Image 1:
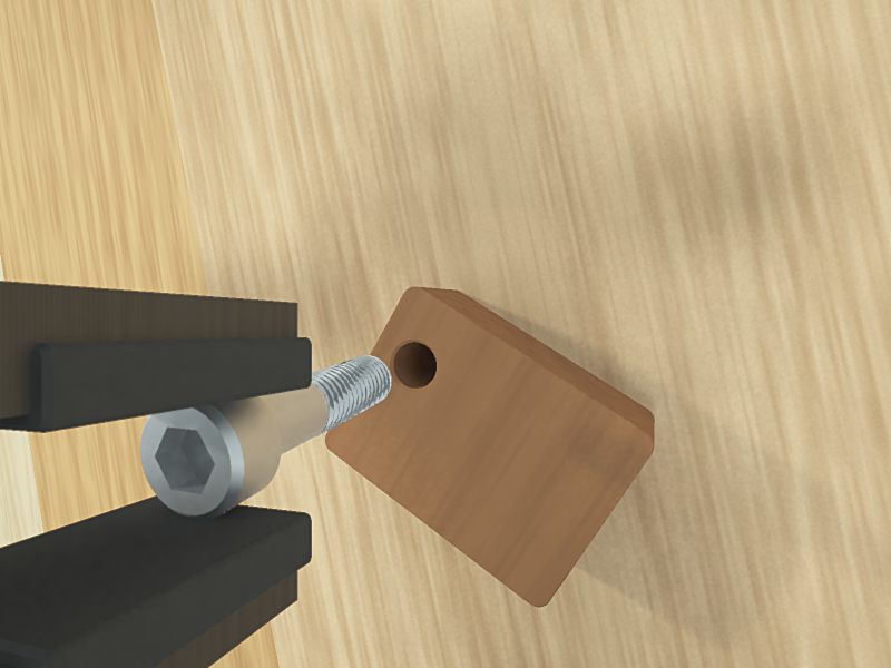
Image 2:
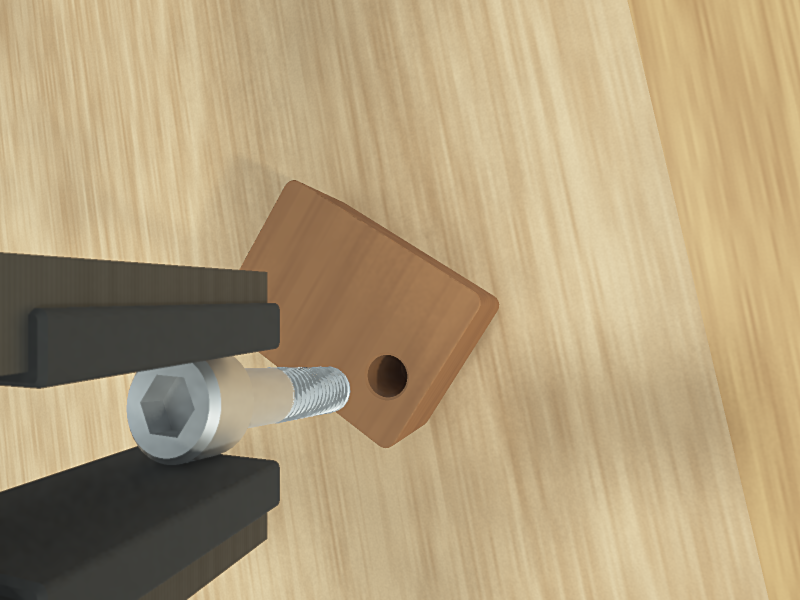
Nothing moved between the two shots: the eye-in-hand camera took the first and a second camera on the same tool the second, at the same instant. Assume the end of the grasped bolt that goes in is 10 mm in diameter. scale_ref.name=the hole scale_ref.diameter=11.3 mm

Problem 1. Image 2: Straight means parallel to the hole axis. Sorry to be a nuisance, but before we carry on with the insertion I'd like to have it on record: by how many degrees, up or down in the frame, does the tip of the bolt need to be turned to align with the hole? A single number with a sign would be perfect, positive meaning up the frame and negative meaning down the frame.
+4.5°

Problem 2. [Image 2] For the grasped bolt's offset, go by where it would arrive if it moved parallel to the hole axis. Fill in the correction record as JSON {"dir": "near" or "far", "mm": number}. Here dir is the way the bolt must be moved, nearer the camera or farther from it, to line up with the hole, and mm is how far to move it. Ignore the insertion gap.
{"dir": "near", "mm": 2.3}

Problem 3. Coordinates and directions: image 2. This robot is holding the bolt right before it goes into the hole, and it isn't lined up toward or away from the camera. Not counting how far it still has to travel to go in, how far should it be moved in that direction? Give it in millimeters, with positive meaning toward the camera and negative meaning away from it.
+2.3 mm

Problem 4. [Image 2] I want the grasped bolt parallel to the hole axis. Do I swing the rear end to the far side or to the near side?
far side

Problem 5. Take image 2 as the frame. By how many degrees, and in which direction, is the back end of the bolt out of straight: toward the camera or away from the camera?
1.7°, toward the camera
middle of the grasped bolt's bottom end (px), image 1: [369, 379]
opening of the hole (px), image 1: [413, 365]
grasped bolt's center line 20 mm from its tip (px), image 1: [314, 403]
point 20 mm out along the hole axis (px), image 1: [377, 374]
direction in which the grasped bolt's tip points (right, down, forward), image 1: [0.33, -0.12, 0.93]
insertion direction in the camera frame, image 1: [0.33, -0.04, 0.94]
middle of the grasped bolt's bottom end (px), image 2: [330, 389]
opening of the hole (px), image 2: [386, 376]
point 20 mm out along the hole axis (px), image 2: [355, 385]
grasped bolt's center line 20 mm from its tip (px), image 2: [281, 394]
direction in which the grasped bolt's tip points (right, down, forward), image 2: [0.32, 0.12, 0.94]
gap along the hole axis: 28.4 mm
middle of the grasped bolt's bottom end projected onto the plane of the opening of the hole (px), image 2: [378, 375]
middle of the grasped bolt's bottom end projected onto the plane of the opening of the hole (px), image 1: [423, 365]

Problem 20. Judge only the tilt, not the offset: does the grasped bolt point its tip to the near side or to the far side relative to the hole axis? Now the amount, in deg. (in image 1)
near side, 1.4°

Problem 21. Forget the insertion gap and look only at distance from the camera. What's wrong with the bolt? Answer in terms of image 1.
Too close to the camera.

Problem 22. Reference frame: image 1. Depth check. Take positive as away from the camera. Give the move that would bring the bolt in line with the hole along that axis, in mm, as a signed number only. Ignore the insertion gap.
+2.3
